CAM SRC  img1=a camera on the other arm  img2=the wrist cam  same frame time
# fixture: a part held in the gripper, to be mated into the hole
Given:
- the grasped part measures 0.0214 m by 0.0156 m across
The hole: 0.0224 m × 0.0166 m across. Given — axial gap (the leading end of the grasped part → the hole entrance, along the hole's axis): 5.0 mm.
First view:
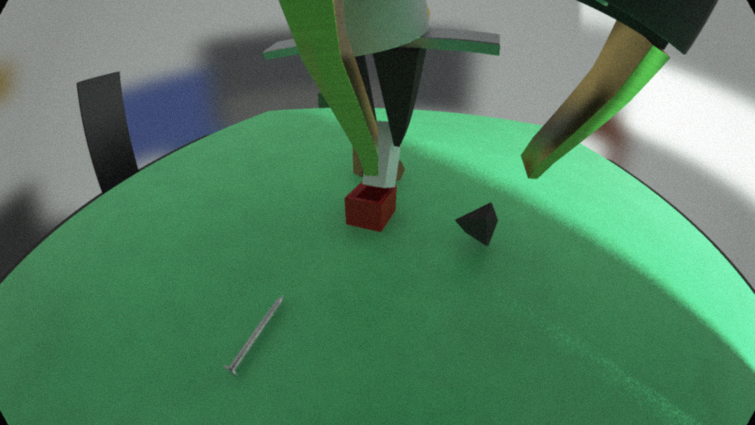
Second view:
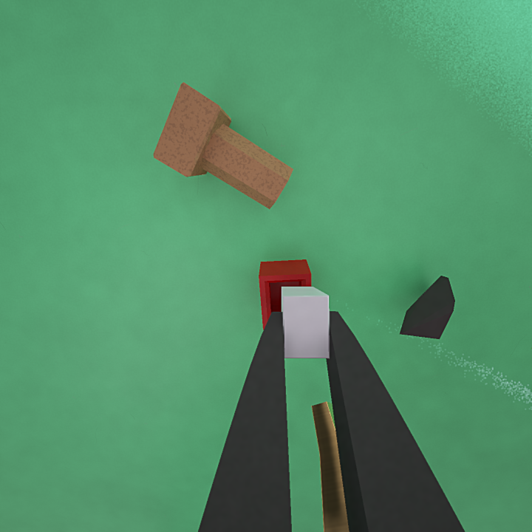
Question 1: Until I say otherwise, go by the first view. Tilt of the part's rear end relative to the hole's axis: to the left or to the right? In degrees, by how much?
right, 8 deg
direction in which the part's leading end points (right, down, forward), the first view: [-0.14, 0.97, 0.17]
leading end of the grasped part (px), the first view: [379, 185]
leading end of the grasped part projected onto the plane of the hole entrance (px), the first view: [379, 192]
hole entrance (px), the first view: [371, 191]
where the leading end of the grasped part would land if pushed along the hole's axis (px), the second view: [296, 302]
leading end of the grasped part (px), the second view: [297, 307]
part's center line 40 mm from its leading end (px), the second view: [305, 325]
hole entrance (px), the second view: [286, 303]
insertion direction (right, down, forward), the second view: [0.03, -0.36, 0.93]
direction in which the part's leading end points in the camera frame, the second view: [0.05, 0.00, 1.00]
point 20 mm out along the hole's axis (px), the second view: [288, 325]
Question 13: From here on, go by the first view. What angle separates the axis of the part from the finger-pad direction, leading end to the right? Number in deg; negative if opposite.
+1
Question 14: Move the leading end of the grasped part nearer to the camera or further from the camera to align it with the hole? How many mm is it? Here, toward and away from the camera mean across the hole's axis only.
further, 2 mm
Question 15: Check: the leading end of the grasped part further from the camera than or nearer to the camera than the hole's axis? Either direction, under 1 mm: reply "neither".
nearer
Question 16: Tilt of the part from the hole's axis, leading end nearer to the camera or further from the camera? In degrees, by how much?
nearer, 20 deg
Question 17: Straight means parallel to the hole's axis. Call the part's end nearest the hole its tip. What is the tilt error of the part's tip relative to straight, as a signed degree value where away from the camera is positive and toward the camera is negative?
-20°
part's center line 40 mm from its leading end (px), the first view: [387, 127]
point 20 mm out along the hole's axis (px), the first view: [371, 163]
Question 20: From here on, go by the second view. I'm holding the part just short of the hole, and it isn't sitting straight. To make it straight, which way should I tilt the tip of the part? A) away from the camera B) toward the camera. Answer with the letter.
B
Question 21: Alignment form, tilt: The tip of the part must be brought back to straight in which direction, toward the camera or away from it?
The tip must be brought back 21° toward the camera.
